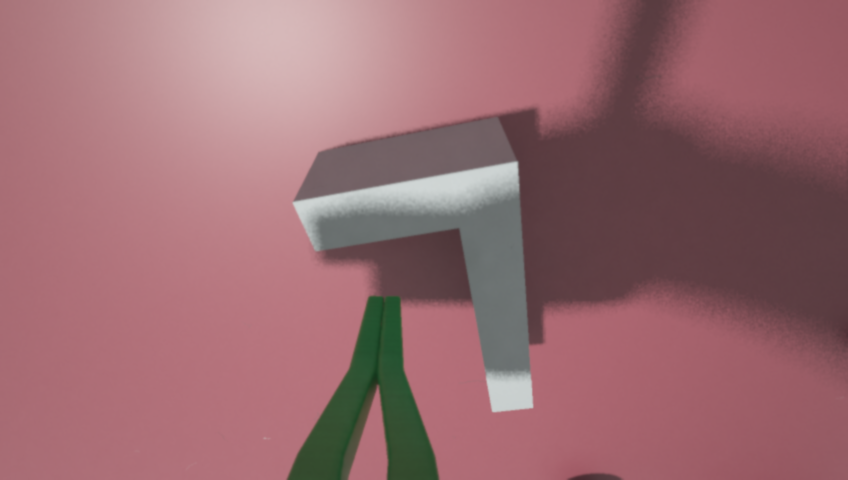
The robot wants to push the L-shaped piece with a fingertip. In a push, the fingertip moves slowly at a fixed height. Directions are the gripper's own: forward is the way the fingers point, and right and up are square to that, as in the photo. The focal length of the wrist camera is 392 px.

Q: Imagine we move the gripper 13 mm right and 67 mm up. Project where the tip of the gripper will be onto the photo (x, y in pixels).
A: (437, 81)

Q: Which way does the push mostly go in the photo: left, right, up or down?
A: up

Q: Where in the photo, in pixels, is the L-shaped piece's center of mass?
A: (468, 263)

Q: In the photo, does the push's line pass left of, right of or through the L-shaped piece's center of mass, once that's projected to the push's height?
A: Left of it

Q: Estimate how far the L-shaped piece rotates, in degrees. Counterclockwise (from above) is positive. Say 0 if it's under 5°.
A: -26

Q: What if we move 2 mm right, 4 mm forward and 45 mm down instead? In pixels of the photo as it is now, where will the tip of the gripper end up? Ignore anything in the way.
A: (394, 382)

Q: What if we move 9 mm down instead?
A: (385, 327)
